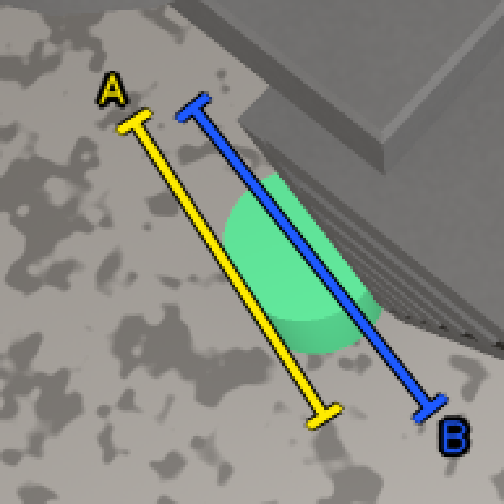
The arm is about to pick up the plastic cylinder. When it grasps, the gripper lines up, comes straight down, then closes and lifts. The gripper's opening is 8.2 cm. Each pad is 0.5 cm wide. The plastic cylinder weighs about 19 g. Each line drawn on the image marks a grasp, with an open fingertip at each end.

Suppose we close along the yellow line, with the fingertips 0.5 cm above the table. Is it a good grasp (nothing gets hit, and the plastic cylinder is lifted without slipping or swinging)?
No
